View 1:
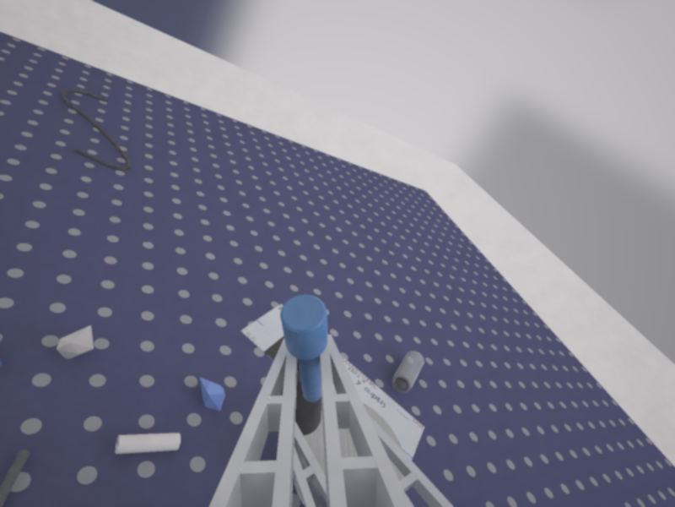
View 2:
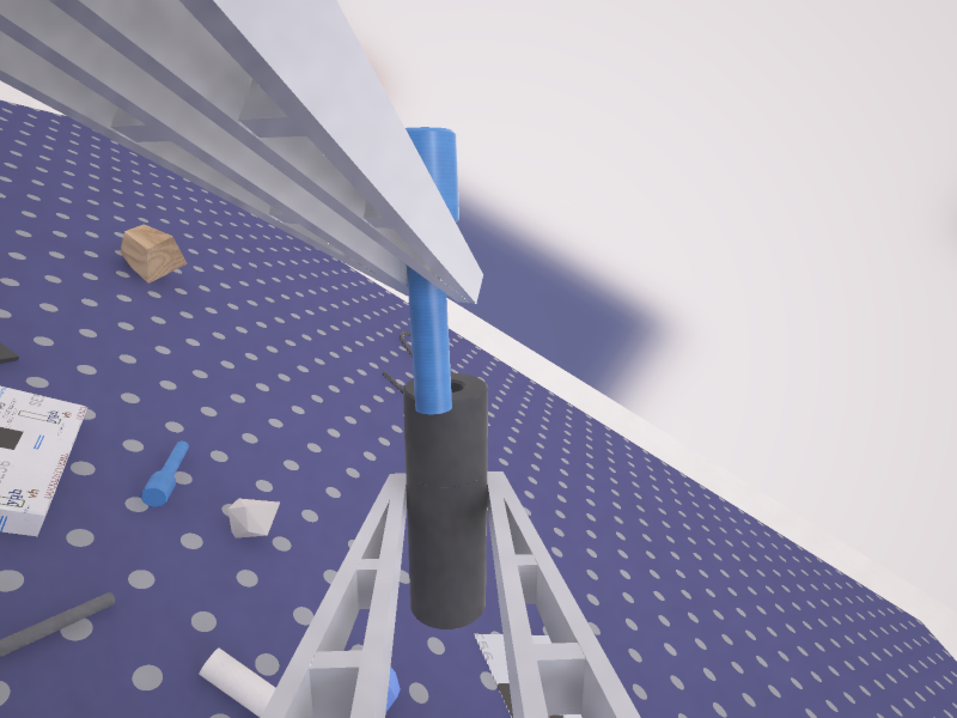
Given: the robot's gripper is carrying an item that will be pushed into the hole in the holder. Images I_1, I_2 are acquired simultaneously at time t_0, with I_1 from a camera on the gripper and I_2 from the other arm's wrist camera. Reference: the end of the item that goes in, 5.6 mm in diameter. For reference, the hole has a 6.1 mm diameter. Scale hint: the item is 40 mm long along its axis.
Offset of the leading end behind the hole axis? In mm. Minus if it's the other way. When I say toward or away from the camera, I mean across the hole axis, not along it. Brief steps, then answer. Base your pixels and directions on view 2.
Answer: View 2: leading end at [433, 407], hole at [445, 385]
View 1: leading end at [312, 392], hole at [300, 360]
Let g be the gap along the axis, d the offset away from view 2's camera, and s the offset to the right in view 2
s ≈ -2.0 mm
In view 2 it looks -3.4 mm out along the axis: 0.94 g + 0.34 d = -3.4
In view 1 it looks -9.1 mm out along the axis: 0.46 g + 0.79 d + 0.41 s = -9.1
Solving: g = 0.2 mm, d = -10.6 mm
So: -10.6
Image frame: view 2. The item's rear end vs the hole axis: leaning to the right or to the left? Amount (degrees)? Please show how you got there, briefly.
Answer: Leading end at [433, 407]
30 mm back along its center line: [422, 206]
If it were straight, that would be at [430, 206]
The difference has a component of 7.7 px to the left
At about 7.18 px/mm, that's 7.7 / 7.18 = 1.1 mm
Its rear end leans asin(1.1 / 30) = 2° that way, so its leading end points to the right
So: 2° left
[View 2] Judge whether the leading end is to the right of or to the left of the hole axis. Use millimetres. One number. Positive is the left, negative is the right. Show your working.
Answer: Leading end at [433, 407], hole at [445, 385]
Gap along the axis ≈ 0.3 mm
Pushed straight in, it lands at [433, 409]
Its miss has a component of 12.2 px to the left
Scale that way ≈ 6.14 px/mm
Offset = 12.2 / 6.14 = 2.0 mm
So: +2.0
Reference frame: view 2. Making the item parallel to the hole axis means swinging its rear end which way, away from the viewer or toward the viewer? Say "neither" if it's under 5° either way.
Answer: neither
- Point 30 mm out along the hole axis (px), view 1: [298, 303]
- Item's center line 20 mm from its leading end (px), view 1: [308, 357]
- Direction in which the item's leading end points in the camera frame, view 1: [0.01, 0.69, 0.72]
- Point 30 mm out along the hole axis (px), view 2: [443, 205]
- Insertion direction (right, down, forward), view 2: [0.00, 0.96, 0.29]
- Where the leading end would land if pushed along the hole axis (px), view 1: [312, 392]
